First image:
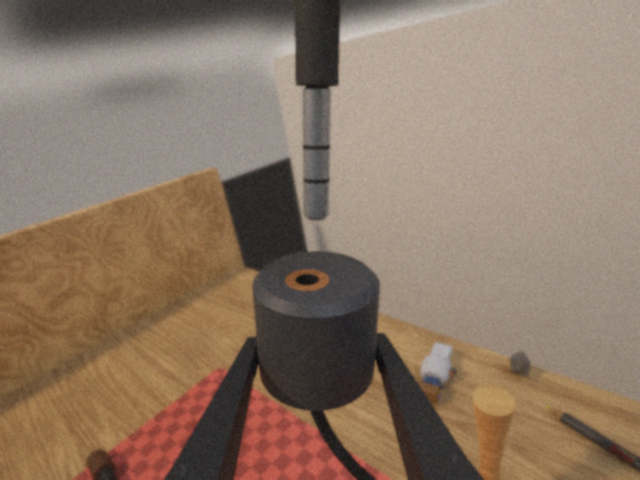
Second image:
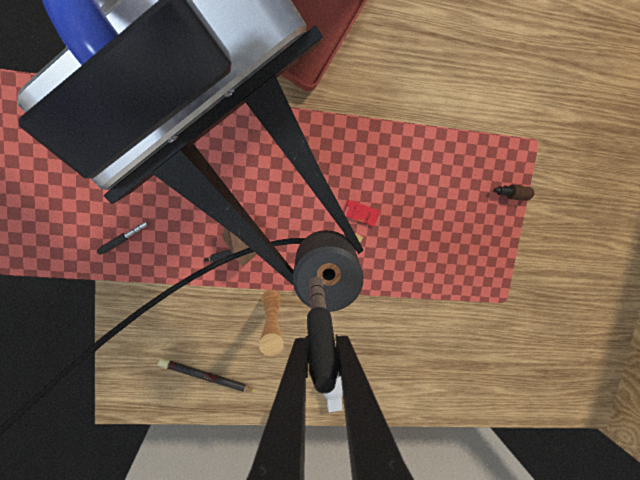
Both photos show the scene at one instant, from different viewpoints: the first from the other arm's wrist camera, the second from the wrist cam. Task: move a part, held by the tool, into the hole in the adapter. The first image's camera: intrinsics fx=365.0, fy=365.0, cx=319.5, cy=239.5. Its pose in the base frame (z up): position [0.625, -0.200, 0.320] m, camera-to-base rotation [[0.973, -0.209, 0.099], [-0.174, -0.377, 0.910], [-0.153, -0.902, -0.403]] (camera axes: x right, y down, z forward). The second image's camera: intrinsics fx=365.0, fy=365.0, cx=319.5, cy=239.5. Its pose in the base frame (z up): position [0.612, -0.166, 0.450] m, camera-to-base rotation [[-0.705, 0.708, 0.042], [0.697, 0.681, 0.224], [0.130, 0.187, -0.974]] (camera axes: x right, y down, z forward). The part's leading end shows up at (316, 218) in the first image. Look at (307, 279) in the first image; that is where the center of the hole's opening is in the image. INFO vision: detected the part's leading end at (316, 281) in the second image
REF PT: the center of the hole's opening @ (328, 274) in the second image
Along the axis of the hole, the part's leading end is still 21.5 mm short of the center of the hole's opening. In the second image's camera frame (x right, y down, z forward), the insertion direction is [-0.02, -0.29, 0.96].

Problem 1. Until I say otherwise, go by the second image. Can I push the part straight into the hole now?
Not yet. Swing the part's rear end 4° towards the camera, pivoting on its tip. Move the part 6.6 mm right and 5.7 mm away from the camera. Then guide it straight in.
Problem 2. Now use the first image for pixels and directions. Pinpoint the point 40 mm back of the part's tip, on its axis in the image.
(317, 33)
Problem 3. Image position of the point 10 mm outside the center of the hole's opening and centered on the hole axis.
(306, 247)
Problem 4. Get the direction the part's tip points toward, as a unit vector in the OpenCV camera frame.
[-0.01, 0.95, 0.32]
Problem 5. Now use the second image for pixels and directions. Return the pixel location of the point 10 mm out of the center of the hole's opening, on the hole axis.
(329, 282)
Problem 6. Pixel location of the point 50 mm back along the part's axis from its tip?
(321, 350)
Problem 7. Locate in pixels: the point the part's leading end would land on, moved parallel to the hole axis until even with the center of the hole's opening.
(315, 265)
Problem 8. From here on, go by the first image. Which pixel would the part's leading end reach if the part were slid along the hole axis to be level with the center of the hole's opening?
(316, 294)
